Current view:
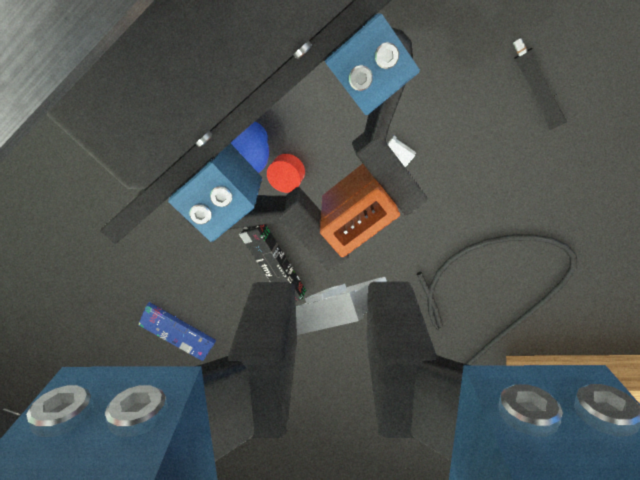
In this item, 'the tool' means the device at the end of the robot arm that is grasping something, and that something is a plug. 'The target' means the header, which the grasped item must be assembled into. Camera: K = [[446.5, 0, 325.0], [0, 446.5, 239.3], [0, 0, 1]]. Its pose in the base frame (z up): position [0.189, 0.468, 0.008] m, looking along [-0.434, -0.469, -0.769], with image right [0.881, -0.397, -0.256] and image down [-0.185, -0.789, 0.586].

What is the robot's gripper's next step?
Tilt the plug's tail end 30° to the right and 18° away from the viewer, pivoting on its leading end. Roll it 13° anticlockwise, as seen from its tail end. Shift the plug 2.6 mm to the right and 5.7 mm toward the viewer. Then slide it straight in.
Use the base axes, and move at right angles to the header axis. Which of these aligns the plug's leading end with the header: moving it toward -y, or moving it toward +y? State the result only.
+y
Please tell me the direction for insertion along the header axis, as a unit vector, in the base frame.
[-0.32, -0.14, -0.94]
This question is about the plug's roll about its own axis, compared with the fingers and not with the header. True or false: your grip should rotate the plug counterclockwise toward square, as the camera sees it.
False
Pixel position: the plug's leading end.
(360, 294)
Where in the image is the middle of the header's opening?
(359, 223)
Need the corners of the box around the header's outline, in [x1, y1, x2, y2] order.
[332, 200, 387, 246]
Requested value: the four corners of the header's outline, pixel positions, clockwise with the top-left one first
(332, 233), (376, 200), (387, 214), (343, 246)
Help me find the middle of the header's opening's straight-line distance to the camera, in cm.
12.7 cm
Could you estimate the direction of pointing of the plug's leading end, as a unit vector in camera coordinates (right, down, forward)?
[0.55, -0.14, 0.83]
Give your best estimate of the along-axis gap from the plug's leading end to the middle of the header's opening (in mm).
30.1
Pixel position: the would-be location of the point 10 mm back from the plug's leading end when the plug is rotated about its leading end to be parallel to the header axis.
(363, 318)
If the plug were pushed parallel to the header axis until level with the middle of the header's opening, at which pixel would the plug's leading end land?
(353, 243)
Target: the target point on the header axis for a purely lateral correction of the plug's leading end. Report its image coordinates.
(368, 271)
